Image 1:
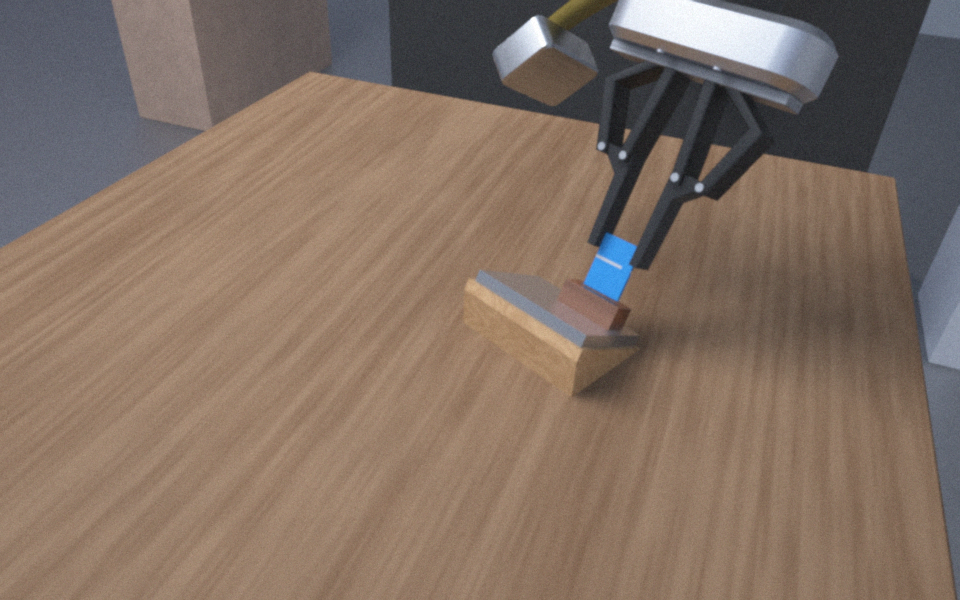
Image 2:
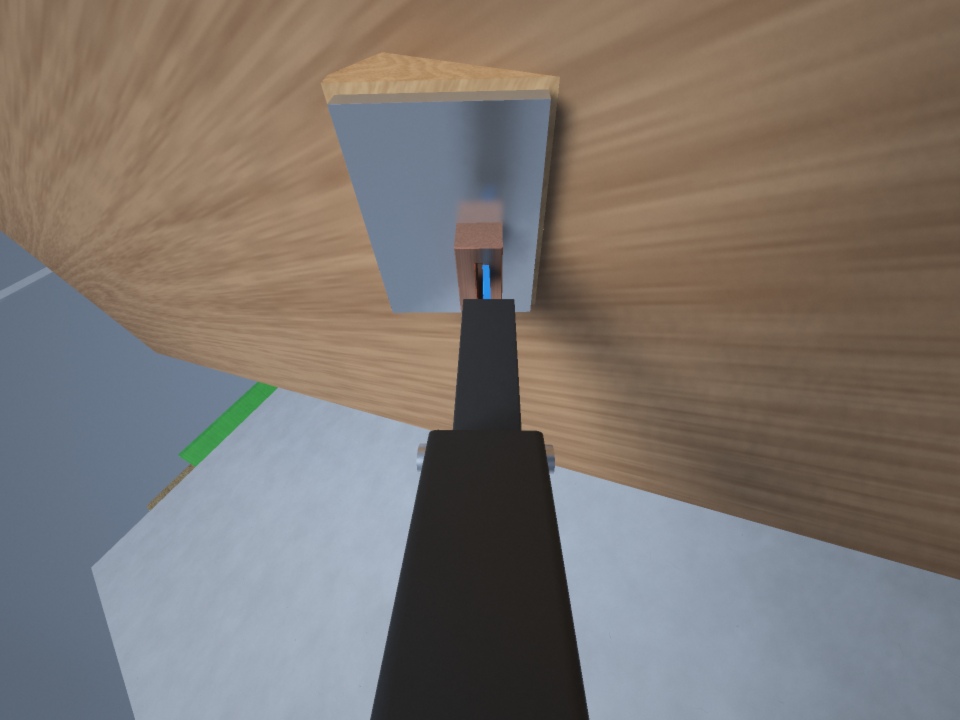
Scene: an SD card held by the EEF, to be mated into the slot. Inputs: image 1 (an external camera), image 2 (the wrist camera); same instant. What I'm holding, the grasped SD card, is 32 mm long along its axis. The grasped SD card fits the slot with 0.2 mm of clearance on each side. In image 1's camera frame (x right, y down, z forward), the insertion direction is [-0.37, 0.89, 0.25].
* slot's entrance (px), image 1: [598, 293]
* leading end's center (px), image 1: [600, 292]
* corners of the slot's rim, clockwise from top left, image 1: [581, 283], [583, 284], [617, 303], [614, 303]
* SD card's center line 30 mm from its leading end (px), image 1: [622, 243]
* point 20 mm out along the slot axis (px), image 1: [613, 261]
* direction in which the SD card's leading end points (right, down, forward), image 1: [-0.38, 0.90, 0.20]
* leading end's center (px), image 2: [486, 292]
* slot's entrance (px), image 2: [480, 291]
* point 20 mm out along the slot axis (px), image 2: [479, 334]
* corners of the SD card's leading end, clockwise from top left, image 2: [482, 264], [489, 264], [489, 316], [483, 316]
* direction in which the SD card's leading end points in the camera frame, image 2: [-0.03, -0.77, 0.64]
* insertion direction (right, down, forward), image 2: [0.01, -0.79, 0.62]
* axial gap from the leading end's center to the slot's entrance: 0.5 mm
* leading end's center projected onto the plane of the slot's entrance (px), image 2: [486, 291]
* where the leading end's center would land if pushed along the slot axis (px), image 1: [600, 293]
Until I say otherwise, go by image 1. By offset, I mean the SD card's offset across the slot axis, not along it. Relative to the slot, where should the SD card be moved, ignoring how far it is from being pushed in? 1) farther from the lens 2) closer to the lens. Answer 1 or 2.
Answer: 2
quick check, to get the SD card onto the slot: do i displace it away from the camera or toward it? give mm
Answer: toward the camera, 1.9 mm
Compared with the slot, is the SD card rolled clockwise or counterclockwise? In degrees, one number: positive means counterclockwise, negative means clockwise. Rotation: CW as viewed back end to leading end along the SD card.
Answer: -0.9
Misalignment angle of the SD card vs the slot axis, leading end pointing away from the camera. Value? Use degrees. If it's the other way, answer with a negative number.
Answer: -2.8
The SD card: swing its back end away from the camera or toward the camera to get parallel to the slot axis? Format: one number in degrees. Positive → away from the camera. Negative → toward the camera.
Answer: -2.8
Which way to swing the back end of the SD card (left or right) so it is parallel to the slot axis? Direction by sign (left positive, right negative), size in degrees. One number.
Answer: -0.3
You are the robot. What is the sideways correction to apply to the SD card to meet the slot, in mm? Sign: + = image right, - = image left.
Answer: -0.9 mm
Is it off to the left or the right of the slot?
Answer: right
